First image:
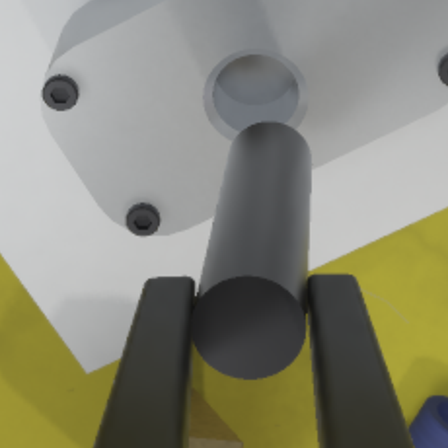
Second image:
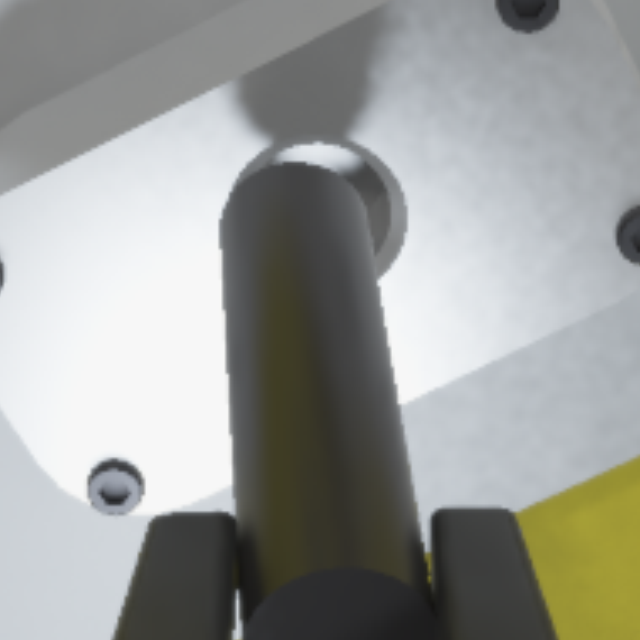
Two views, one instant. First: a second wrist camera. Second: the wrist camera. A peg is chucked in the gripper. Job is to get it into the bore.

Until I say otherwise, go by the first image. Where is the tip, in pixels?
(269, 161)
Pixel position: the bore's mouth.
(256, 98)
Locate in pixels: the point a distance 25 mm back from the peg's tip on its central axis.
(262, 222)
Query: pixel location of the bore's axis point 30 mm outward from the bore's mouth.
(258, 179)
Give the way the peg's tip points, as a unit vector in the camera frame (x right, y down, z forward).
[0.00, -0.35, 0.93]
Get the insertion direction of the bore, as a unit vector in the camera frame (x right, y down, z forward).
[-0.06, -0.45, 0.89]
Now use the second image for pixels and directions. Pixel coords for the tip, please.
(293, 228)
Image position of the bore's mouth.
(317, 220)
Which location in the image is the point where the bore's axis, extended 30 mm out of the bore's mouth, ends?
(317, 361)
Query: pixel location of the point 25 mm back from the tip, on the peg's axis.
(311, 382)
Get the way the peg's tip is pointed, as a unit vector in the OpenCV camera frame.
[-0.12, -0.54, 0.83]
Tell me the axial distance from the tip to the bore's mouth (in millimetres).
13.6
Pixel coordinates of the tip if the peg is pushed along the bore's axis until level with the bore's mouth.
(295, 171)
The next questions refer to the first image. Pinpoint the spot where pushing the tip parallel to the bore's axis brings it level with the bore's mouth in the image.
(268, 126)
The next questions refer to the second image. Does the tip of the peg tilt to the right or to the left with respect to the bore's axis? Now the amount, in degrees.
4° left
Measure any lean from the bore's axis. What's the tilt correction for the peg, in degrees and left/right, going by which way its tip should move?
4° right
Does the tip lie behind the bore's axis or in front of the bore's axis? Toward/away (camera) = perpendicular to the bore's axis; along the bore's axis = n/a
In front
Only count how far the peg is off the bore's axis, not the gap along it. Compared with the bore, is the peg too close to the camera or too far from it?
Too close
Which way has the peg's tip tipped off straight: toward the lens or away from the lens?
Toward the lens, by 6°.
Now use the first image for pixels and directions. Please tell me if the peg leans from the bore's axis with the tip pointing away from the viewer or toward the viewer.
Away
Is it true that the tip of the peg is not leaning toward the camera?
Yes
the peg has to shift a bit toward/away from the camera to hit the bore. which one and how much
toward, 5.0 mm
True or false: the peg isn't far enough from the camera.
False
